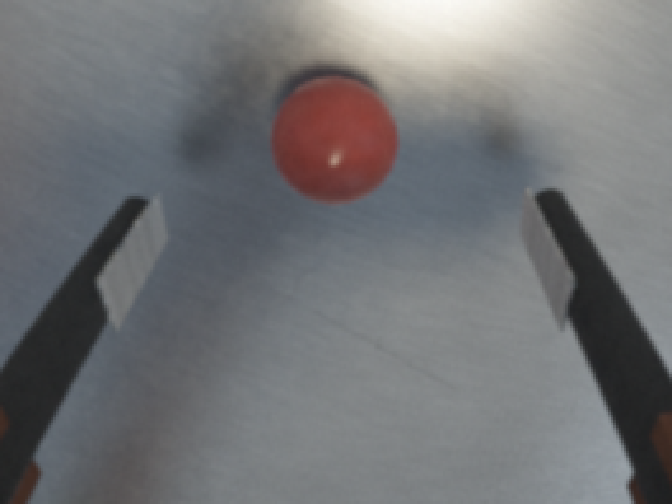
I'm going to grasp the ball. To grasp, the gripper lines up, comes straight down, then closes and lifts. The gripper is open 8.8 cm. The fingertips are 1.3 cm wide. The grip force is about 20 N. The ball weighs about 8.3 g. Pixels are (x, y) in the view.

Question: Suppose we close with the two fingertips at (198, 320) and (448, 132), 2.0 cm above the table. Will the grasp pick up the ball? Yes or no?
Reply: No
